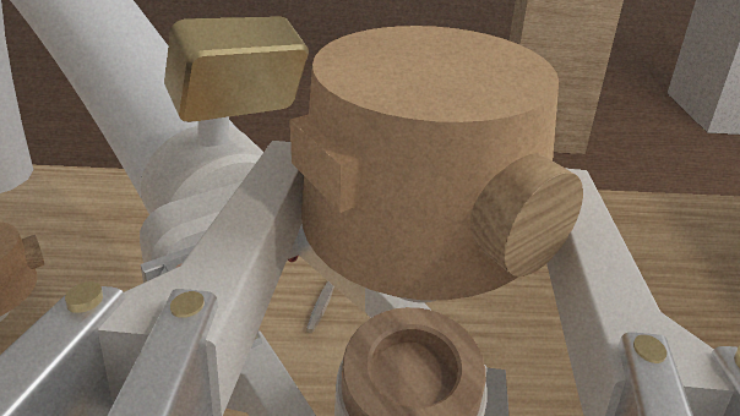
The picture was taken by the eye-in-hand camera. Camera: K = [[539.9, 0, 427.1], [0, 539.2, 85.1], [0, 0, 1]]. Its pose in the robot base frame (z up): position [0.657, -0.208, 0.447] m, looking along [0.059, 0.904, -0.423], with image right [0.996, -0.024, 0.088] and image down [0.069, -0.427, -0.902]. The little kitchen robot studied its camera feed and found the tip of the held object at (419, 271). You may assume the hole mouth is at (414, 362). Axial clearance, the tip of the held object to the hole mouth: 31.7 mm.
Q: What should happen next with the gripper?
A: Tilt the held object's tail end 2.3° right, pivoting on its tip. Shift the held object 1.9 mm right and 1.2 mm closer to the camera. Then slide it straight in.
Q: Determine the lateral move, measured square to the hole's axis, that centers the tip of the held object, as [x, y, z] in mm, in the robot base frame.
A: [1.7, -1.4, 0.0]
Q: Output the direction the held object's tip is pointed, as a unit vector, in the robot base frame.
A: [0.02, -0.01, -1.00]
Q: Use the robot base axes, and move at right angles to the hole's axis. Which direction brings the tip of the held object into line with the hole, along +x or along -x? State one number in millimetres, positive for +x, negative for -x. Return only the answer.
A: +1.7
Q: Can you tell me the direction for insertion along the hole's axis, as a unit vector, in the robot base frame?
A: [-0.02, -0.01, -1.00]
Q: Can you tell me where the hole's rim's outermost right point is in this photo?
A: (458, 369)
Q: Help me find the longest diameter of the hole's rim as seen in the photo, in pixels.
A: 88
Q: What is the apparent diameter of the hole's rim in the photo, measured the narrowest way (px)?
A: 77
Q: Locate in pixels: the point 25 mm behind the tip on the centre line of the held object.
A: (426, 190)
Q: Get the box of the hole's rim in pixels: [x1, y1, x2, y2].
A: [371, 326, 458, 404]
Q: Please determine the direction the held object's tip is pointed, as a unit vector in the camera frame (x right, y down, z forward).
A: [-0.07, 0.91, 0.41]
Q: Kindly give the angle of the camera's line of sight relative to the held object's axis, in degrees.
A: 46.6
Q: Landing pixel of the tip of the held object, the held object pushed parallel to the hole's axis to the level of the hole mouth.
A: (408, 358)
